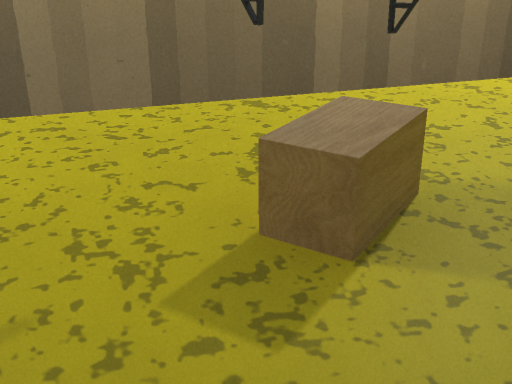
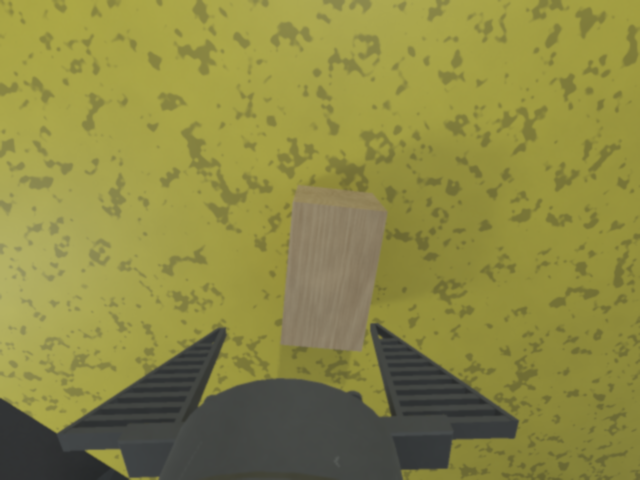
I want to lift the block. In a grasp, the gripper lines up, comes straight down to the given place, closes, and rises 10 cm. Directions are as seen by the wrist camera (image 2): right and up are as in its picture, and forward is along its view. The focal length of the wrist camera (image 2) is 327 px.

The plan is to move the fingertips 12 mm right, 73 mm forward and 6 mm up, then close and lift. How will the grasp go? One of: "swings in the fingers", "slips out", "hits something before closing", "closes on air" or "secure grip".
secure grip
